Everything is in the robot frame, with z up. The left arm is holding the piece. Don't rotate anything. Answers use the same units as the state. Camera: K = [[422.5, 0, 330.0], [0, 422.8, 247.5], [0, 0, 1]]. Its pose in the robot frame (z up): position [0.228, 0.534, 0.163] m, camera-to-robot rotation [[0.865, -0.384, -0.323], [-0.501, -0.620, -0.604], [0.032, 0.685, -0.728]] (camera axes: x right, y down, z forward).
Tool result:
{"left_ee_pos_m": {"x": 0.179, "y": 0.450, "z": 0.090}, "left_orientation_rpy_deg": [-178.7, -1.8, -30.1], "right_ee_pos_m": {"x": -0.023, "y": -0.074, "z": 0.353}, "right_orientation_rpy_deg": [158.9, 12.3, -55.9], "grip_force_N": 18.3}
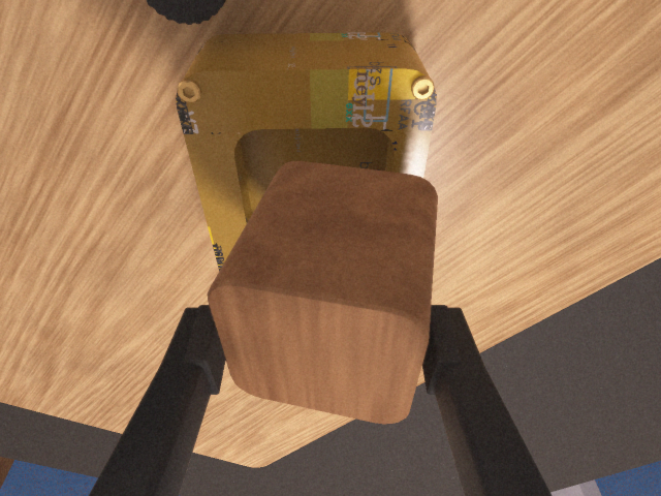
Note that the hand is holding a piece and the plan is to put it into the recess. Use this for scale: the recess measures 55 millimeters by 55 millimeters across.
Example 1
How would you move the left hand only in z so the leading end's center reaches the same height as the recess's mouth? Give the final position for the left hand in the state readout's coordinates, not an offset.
{"x": 0.179, "y": 0.450, "z": 0.074}

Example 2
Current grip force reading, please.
18.3 N
